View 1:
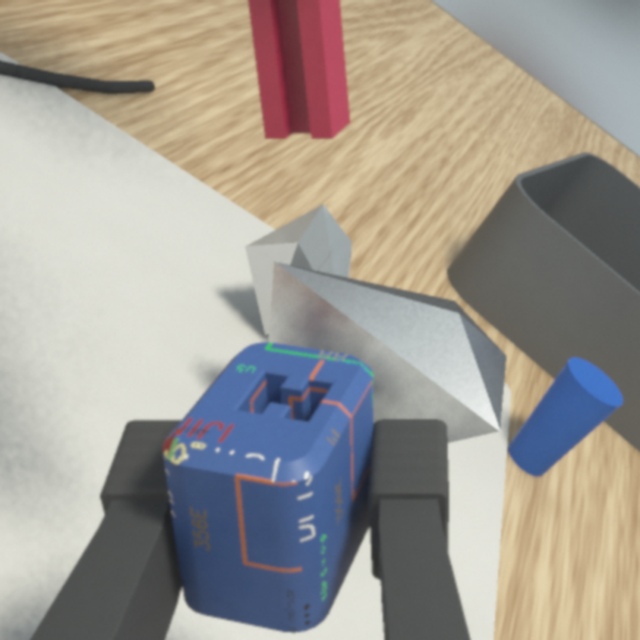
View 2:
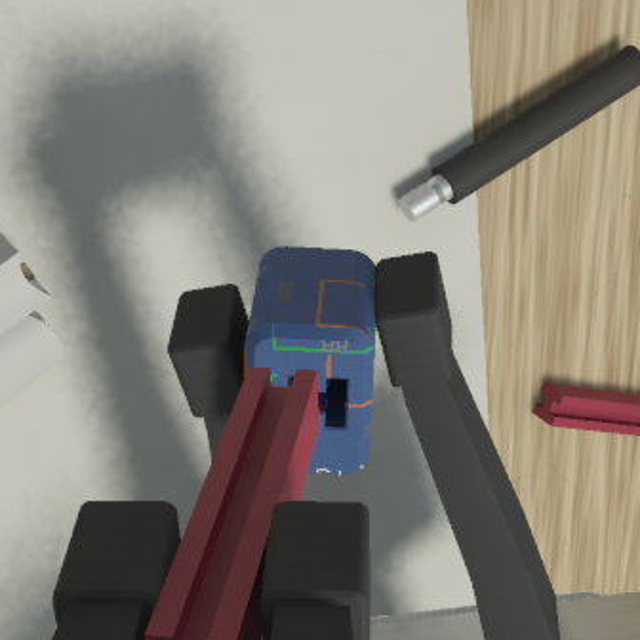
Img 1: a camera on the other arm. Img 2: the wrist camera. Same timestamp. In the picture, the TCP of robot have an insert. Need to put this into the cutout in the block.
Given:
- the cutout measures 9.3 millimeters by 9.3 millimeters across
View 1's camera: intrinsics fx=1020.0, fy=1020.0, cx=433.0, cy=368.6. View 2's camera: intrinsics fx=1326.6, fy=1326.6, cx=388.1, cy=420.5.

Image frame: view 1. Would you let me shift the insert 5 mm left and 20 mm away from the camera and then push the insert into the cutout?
No. That move goes the wrong way. Swing the insert's rear end 4° right and 6° toward the camera, pivoting on its tip. Turn it 3° clockwise, as seen from its rear end. Shift the insert 5 mm left and 20 mm toward the camera. Then push it straight in.
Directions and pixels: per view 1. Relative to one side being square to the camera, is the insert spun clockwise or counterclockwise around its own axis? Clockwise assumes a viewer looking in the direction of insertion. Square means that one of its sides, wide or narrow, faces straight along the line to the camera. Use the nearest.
clockwise
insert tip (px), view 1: (308, 130)
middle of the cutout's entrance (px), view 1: (285, 394)
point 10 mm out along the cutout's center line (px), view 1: (281, 324)
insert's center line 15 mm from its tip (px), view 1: (295, 7)
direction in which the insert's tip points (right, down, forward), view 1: [0.05, 0.90, 0.44]
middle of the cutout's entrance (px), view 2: (316, 403)
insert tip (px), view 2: (284, 398)
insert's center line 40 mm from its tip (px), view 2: (219, 593)
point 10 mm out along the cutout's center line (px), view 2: (312, 442)
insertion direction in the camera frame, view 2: [0.01, -0.59, 0.81]
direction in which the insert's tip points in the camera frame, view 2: [0.10, -0.52, 0.85]
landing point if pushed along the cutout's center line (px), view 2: (298, 290)
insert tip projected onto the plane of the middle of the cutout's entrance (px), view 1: (316, 317)
